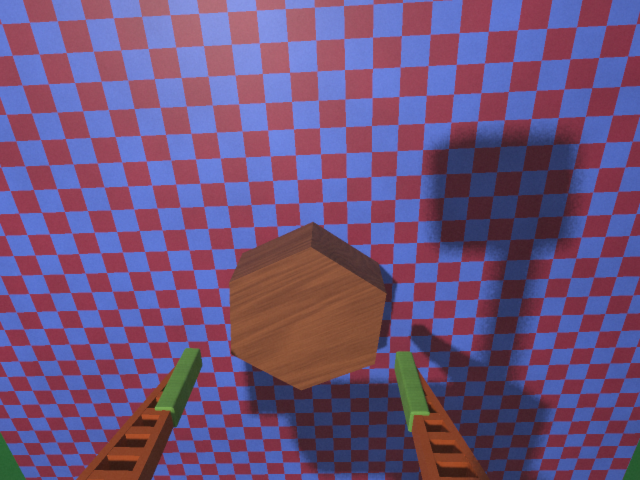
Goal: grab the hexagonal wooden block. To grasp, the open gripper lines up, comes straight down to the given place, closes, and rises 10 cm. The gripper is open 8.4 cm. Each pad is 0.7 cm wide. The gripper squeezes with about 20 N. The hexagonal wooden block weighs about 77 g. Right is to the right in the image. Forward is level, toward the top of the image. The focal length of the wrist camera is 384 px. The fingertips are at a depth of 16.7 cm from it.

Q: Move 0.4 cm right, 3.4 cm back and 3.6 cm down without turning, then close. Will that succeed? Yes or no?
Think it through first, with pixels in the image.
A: Open fingertips: (235, 360) and (386, 362)
Their height above the table: 1.1 cm
Way in: clear.
The fingers overlap it by 1.9 cm from their tips.
They meet a corner or a slope.
That's too steep for friction to hold.
Answer: No
